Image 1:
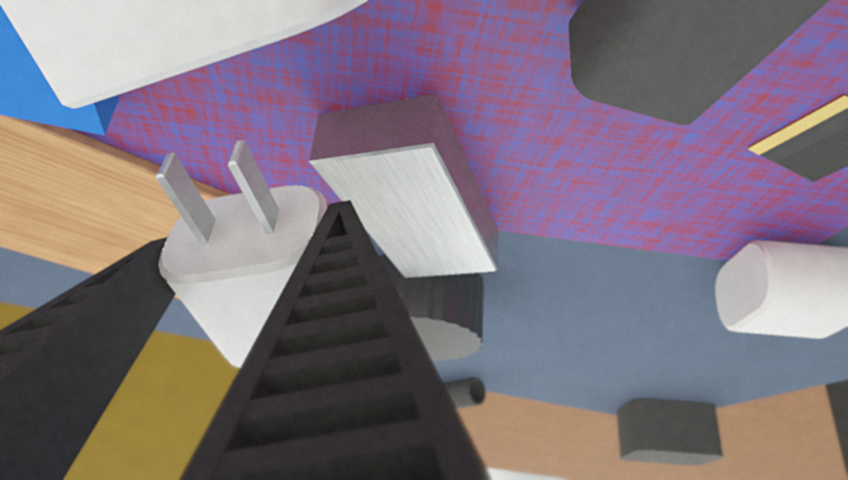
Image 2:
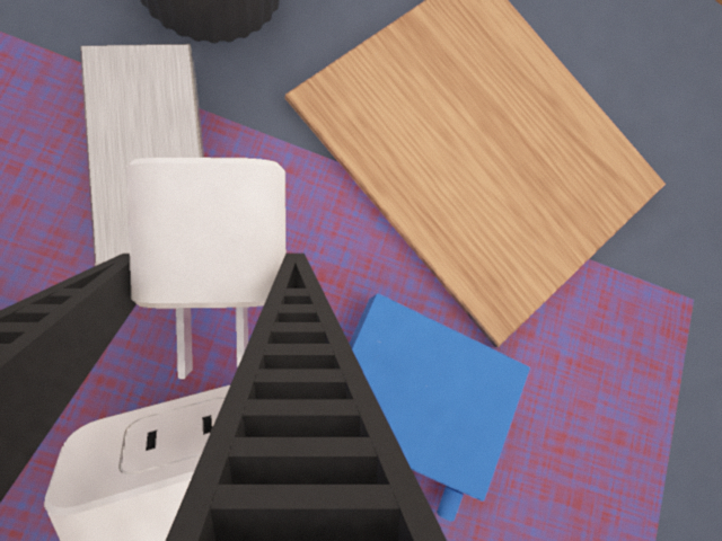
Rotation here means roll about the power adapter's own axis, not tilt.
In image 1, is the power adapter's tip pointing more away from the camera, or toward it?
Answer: Toward
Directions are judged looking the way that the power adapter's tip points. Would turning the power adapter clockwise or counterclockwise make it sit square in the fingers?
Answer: Clockwise
